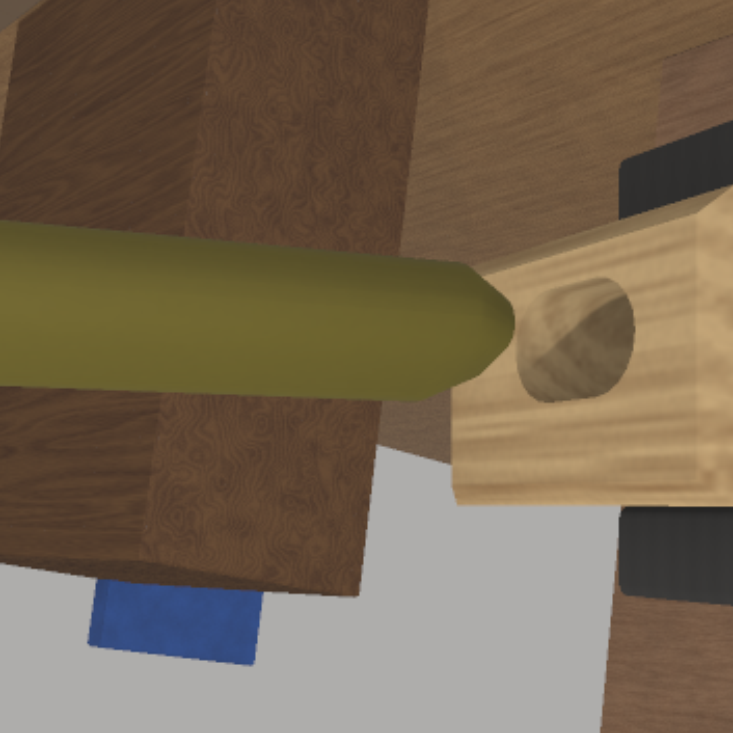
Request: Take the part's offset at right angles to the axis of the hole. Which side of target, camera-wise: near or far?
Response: Near.

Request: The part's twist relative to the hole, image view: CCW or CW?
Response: CCW
